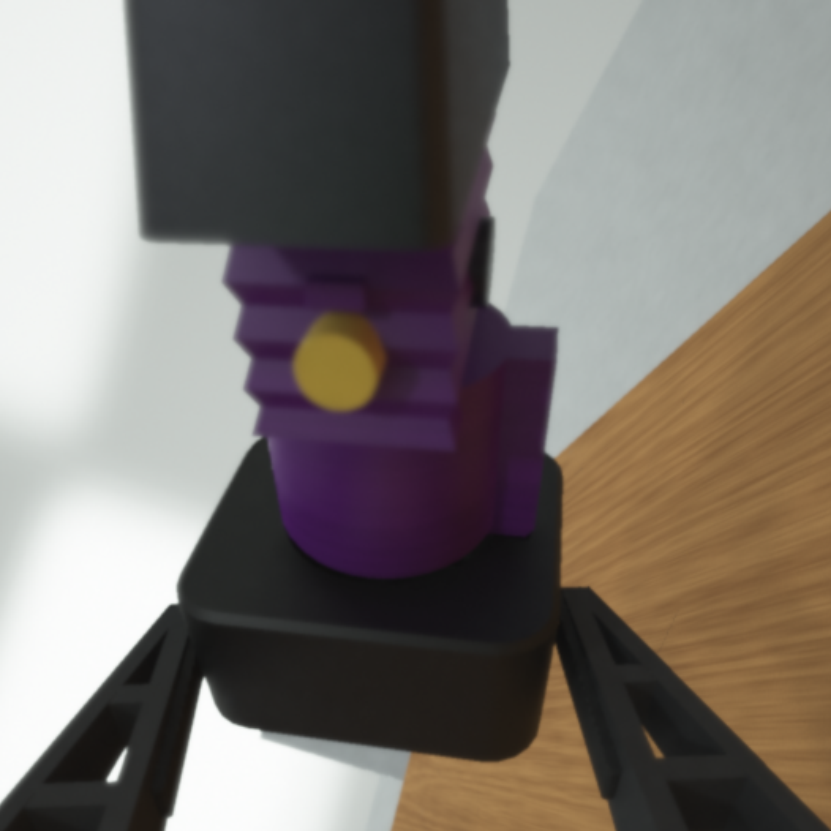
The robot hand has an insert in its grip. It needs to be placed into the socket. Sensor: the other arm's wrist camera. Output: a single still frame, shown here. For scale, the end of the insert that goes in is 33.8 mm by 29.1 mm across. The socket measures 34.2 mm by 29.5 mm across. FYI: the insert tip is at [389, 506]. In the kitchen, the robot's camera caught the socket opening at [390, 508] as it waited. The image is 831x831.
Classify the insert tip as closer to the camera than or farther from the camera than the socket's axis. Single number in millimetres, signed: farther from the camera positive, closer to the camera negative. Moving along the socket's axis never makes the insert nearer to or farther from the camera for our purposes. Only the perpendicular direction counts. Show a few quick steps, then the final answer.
Leading end at [389, 506], socket at [390, 508]
Gap along the axis ≈ 1.7 mm
Pushed straight in, it lands at [390, 516]
Its miss has a component of 7.1 px closer to the camera
Scale that way ≈ 4.66 px/mm
Offset = 7.1 / 4.66 = 1.5 mm
Final answer: -1.5
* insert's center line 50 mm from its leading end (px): [370, 62]
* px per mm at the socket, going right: 7.2
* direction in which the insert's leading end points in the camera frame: [0.04, 0.72, 0.69]
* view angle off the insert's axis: 51 degrees
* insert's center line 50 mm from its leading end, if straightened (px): [367, 63]
